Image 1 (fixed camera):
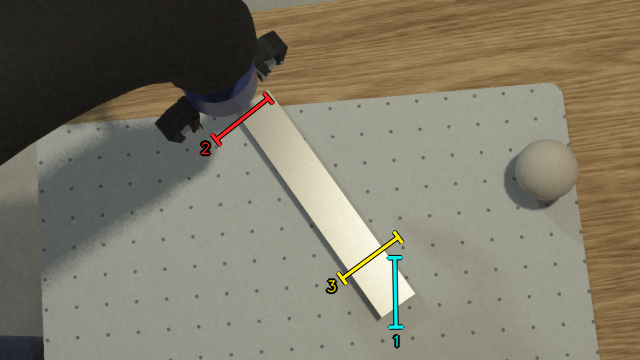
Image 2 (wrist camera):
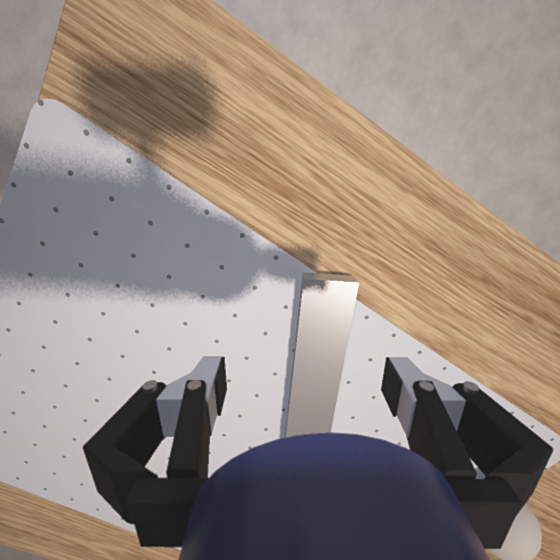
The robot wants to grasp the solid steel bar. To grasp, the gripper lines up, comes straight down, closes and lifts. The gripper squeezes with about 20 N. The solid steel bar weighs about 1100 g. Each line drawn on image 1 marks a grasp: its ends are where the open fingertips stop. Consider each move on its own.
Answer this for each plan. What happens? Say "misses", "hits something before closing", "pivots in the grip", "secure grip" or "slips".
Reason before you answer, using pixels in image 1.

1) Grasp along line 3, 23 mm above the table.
Open fingertips: [342, 278] and [398, 237]
Way in: clear.
Between the pads: nothing. They close 9 mm short of it.
Answer: misses

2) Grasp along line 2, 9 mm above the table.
Open fingertips: [216, 139] and [268, 98]
Way in: a finger hits the solid steel bar at [273, 103].
Answer: hits something before closing
